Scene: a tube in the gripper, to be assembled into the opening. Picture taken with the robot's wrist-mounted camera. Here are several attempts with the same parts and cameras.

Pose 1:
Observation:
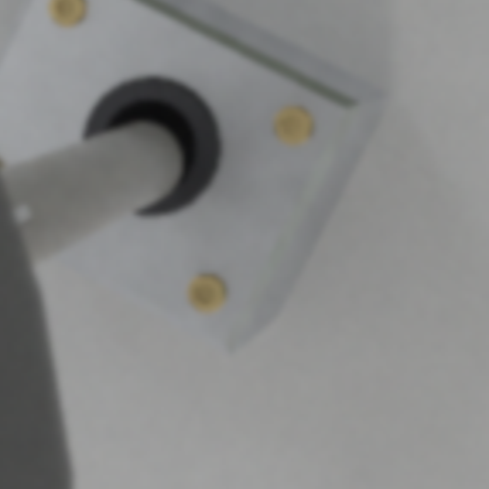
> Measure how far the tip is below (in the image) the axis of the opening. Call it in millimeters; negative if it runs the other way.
1
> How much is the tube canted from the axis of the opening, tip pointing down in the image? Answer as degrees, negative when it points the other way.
-1
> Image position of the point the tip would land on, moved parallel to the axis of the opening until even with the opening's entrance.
(156, 159)

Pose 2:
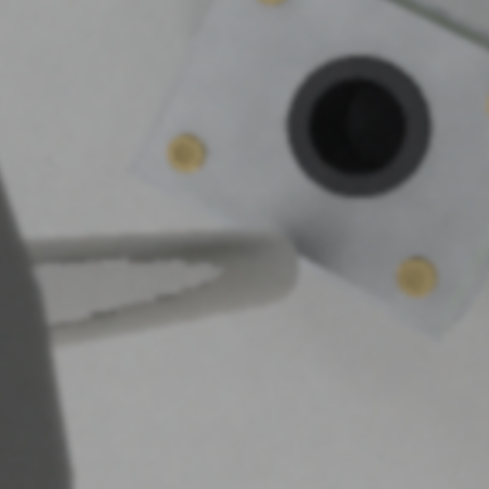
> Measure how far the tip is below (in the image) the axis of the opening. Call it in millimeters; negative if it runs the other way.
15
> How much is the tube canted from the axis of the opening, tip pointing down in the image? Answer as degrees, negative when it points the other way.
3
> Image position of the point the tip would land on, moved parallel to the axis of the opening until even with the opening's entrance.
(274, 259)

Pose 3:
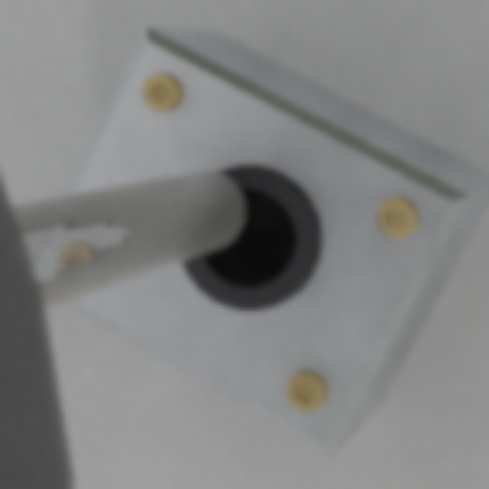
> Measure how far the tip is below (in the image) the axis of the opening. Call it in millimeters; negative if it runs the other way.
-3
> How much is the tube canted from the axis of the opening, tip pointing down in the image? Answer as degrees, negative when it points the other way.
0
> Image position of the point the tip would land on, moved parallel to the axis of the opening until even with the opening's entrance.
(209, 208)

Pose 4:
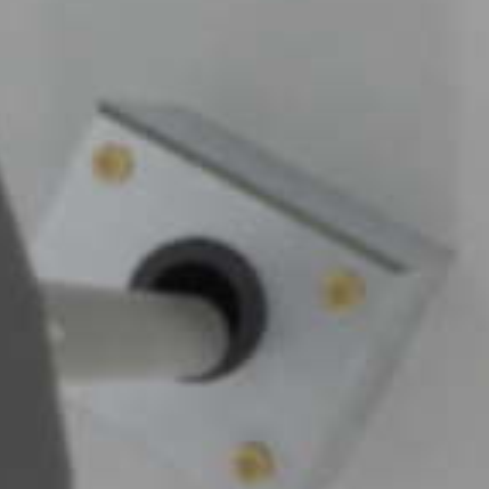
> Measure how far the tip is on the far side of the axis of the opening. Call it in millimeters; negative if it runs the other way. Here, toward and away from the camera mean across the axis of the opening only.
1
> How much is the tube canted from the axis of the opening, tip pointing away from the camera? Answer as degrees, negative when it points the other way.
5
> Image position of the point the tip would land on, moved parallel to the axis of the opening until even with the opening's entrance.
(191, 336)

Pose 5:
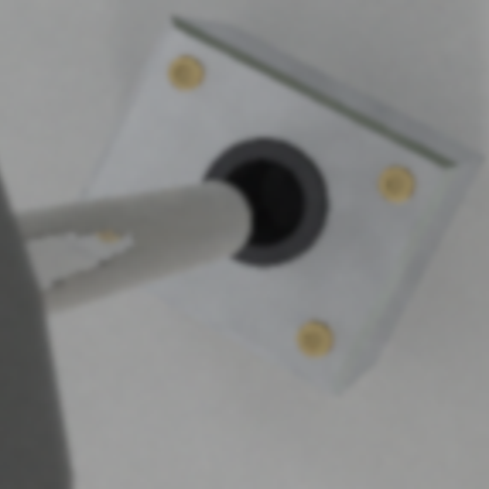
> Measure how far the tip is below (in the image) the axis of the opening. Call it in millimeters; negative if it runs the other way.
1
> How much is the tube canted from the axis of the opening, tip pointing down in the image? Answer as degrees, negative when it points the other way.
0
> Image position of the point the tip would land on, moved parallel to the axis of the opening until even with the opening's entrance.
(261, 207)

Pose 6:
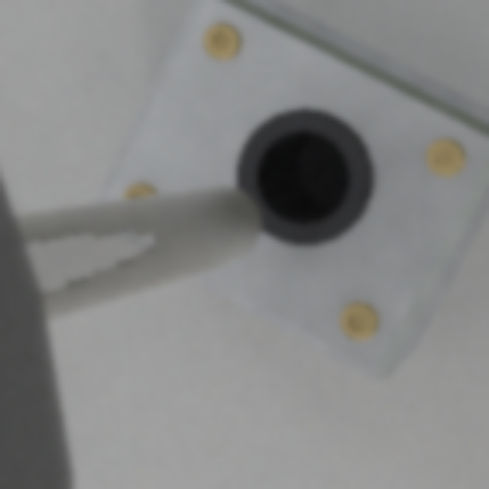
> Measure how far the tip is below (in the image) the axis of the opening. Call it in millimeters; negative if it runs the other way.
4
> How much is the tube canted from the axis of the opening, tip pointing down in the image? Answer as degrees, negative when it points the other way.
1
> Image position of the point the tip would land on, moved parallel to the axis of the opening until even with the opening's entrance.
(252, 215)

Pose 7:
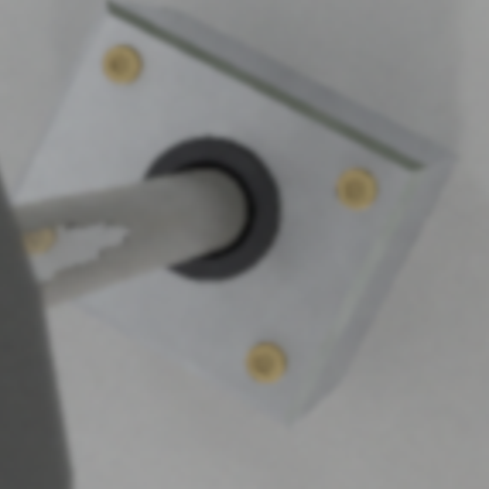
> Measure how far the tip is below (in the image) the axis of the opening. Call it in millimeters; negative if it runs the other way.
0
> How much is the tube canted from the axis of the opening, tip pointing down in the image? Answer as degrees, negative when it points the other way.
0
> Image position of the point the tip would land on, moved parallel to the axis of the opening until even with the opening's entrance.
(206, 209)
